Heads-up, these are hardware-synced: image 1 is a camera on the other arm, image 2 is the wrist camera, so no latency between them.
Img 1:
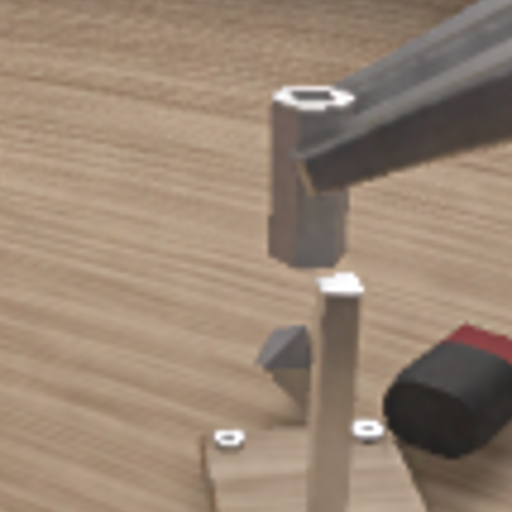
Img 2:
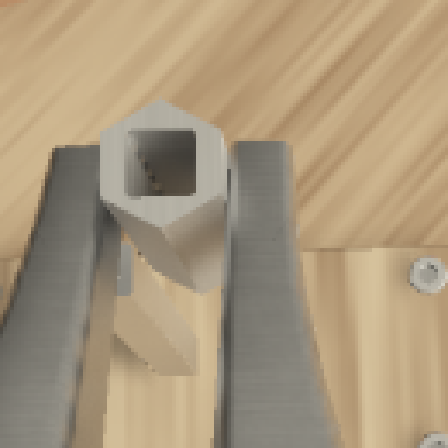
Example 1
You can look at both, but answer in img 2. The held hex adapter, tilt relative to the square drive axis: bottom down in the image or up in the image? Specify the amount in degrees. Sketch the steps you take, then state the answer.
Bottom at [201, 242]
20 mm back along its center line: [173, 188]
If it were straight, that would be at [174, 187]
The difference has a component of 1.0 px down in the image
At about 9.41 px/mm, that's 1.0 / 9.41 = 0.1 mm
Its back end leans asin(0.1 / 20) = 0° that way
Answer: 0°
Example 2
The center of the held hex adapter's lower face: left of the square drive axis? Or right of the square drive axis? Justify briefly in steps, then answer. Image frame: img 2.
Bottom at [201, 242], square drive at [104, 270]
Gap along the axis ≈ 0.2 mm
Pushed straight on, it lands at [202, 243]
Its miss has a component of 96.0 px right
Scale that way ≈ 8.67 px/mm
Offset = 96.0 / 8.67 = 11.1 mm
Answer: Right
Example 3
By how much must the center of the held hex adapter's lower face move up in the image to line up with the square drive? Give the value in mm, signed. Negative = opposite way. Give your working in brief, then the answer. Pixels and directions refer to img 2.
Bottom at [201, 242], square drive at [104, 270]
Gap along the axis ≈ 0.2 mm
Pushed straight on, it lands at [202, 243]
Its miss has a component of 29.5 px up in the image
Scale that way ≈ 8.24 px/mm
Offset = 29.5 / 8.24 = 3.6 mm
Answer: -3.6
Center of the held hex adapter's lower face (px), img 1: [307, 256]
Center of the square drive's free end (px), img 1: [338, 284]
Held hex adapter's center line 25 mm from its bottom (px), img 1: [312, 112]
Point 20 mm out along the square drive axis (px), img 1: [344, 164]
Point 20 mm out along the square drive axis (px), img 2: [60, 219]
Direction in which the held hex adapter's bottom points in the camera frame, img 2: [-0.08, 0.21, 0.98]
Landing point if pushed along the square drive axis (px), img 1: [307, 257]
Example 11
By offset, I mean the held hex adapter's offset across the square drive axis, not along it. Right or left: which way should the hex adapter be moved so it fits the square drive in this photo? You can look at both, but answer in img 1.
right
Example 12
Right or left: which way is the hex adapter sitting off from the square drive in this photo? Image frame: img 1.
left
